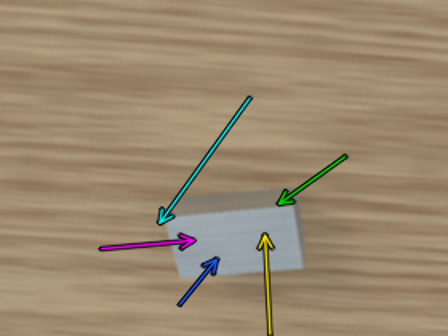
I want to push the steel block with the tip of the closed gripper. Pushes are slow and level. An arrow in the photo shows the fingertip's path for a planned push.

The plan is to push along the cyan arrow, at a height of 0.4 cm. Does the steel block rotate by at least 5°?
Yes

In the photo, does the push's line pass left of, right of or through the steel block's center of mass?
Left of it

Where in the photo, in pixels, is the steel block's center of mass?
(238, 232)

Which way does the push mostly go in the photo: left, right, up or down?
down
